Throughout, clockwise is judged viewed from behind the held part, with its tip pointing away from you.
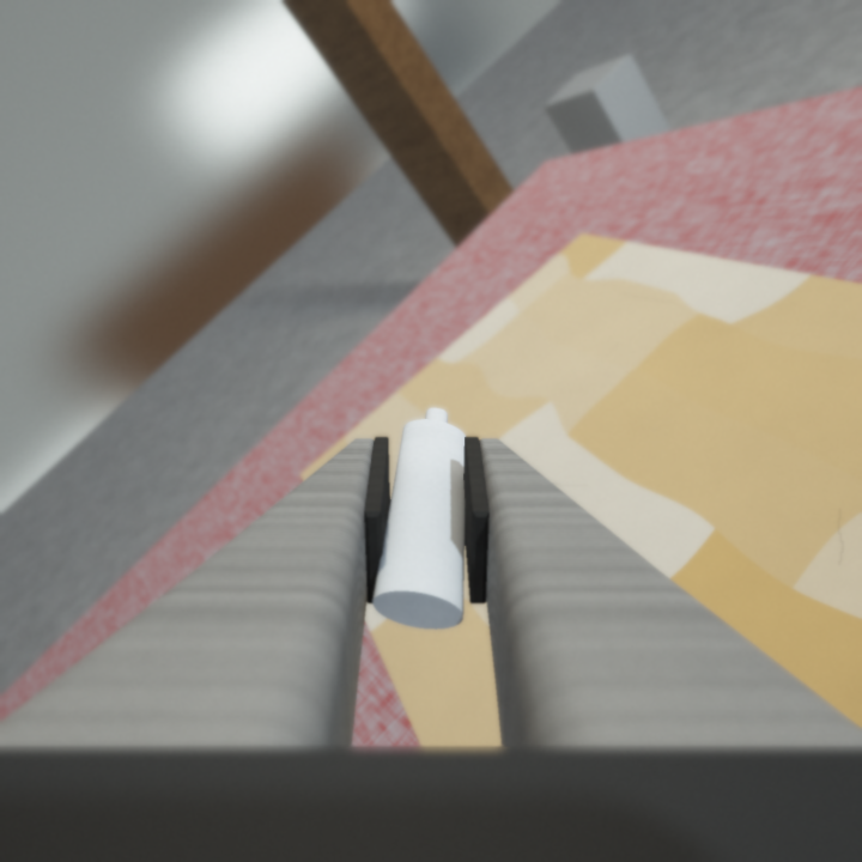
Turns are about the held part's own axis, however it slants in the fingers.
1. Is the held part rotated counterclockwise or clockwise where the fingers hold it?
Clockwise
